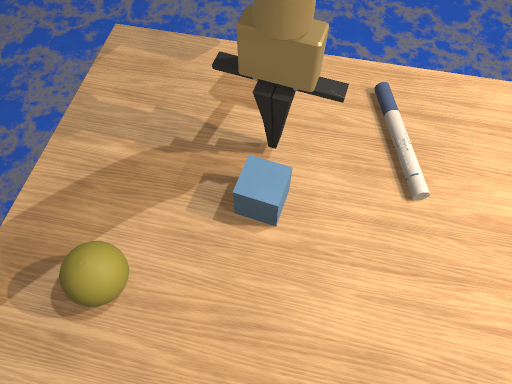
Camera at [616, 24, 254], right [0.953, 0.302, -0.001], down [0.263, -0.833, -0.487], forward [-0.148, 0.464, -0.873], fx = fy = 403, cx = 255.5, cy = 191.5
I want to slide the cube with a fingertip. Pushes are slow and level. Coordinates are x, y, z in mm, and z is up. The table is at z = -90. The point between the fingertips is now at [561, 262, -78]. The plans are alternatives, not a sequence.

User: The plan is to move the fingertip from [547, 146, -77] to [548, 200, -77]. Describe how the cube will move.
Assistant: It slides, and turns clockwise by about 45° (seen from above).

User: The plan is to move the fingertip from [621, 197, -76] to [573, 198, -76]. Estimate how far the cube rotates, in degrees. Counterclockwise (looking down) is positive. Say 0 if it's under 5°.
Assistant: 0

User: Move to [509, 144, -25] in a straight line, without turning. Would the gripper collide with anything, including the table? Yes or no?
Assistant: Yes

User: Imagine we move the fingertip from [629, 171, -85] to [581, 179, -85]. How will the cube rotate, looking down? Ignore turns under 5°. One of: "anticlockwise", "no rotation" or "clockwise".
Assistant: clockwise

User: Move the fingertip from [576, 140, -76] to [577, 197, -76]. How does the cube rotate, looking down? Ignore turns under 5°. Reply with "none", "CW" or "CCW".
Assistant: CCW

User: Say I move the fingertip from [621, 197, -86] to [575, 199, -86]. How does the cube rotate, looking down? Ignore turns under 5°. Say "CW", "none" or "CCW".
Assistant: none

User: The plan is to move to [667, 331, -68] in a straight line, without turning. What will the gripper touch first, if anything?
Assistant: Nothing

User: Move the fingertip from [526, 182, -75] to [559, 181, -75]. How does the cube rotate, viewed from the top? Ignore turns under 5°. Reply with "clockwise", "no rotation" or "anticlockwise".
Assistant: anticlockwise

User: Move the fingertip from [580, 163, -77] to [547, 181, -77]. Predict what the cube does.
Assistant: It slides, and turns clockwise by about 20° (seen from above).

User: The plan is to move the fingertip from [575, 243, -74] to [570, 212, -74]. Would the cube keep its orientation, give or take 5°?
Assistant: Yes

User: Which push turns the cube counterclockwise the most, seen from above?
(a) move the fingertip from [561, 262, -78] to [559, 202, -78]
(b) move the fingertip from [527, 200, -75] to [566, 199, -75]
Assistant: (a)

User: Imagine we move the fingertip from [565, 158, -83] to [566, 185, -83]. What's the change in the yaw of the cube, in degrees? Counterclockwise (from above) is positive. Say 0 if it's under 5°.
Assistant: 0

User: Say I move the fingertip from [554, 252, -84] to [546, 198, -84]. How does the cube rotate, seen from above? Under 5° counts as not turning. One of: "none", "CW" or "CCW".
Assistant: CCW

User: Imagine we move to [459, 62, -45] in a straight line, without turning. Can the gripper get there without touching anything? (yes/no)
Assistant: no

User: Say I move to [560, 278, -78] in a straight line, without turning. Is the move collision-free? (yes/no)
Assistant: yes

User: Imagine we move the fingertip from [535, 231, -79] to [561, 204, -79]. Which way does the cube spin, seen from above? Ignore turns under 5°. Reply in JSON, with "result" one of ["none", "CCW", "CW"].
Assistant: {"result": "none"}

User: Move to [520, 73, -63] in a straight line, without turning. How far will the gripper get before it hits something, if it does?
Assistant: About 33 mm

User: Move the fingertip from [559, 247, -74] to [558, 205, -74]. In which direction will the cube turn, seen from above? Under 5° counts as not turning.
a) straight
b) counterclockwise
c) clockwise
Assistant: b
